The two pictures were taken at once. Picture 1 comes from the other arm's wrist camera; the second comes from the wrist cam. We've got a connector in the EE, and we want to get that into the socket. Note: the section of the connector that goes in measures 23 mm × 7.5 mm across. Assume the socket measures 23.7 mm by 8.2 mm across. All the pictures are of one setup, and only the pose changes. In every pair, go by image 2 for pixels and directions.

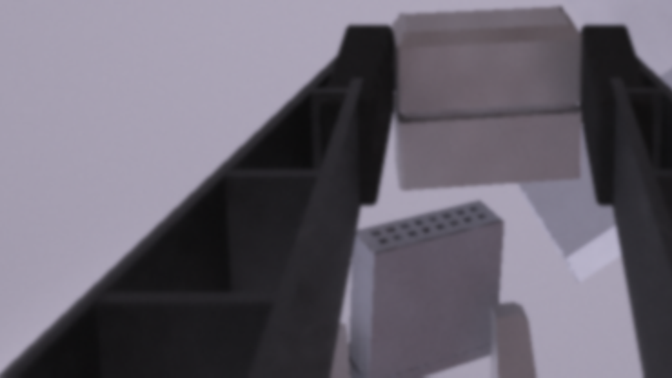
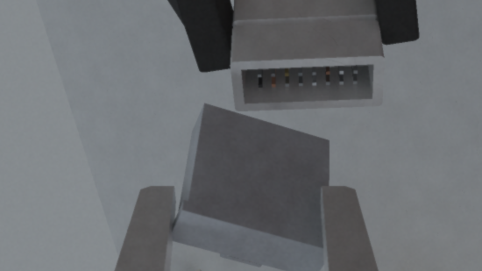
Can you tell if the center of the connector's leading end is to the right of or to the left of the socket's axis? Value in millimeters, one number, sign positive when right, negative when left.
-8.5

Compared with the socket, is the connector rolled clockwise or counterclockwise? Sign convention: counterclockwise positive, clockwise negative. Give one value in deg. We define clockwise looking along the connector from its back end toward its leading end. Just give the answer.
-23

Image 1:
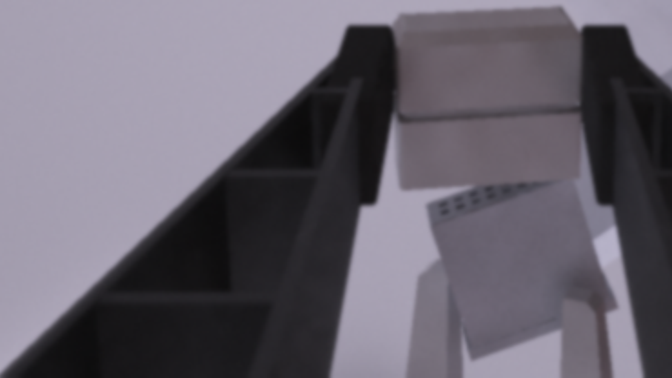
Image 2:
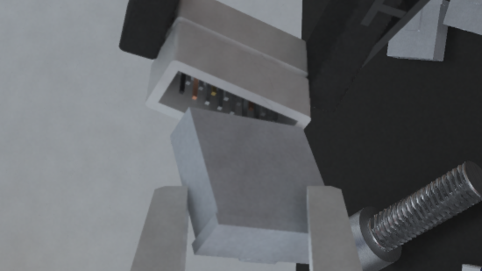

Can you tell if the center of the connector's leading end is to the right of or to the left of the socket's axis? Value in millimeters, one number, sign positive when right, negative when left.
1.6

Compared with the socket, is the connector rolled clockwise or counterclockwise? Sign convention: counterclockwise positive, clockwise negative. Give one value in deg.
0

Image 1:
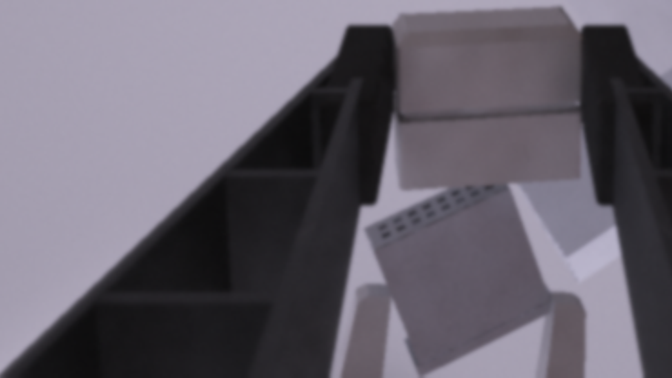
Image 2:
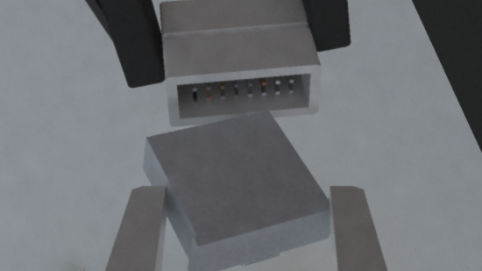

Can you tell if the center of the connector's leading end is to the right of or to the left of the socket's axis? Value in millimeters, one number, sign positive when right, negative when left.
-7.8

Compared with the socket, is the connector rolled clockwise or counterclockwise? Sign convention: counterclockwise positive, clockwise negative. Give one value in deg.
-9

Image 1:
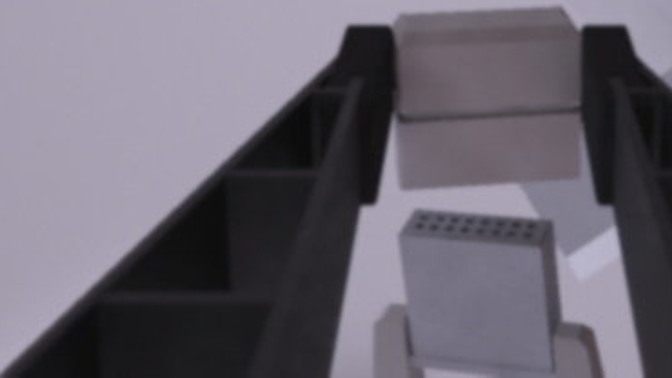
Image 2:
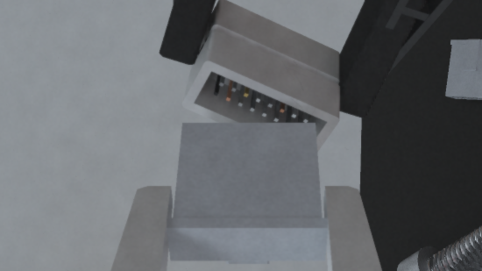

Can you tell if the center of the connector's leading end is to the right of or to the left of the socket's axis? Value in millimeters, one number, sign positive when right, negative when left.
-1.5

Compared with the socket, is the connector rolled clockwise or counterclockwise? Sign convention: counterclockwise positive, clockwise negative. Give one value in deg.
26

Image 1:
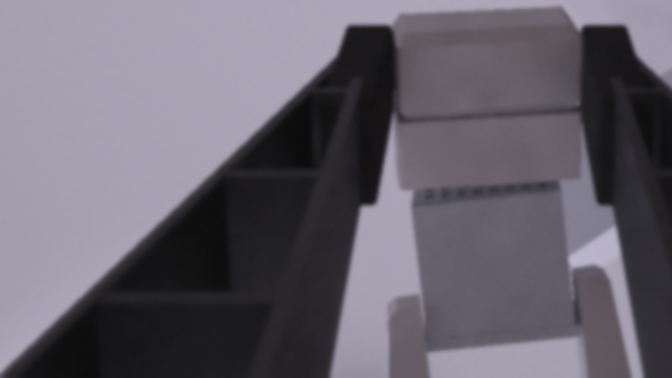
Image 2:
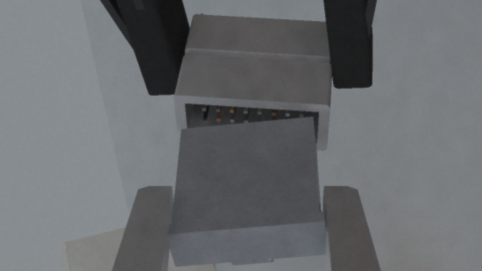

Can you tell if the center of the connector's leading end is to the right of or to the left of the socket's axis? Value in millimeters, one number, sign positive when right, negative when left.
-0.1

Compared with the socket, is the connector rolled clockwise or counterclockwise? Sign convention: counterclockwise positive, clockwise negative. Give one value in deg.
7

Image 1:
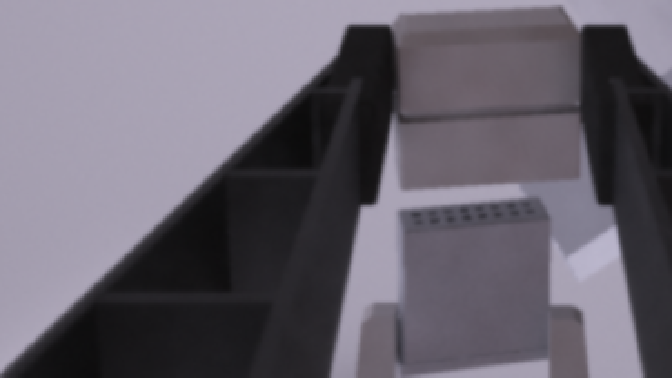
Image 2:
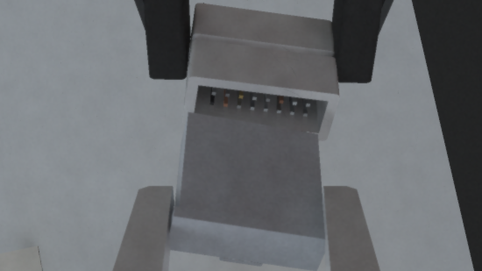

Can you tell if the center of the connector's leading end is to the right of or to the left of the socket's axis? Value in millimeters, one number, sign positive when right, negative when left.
-2.0

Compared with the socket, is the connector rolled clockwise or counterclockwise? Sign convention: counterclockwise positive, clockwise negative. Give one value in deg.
-4
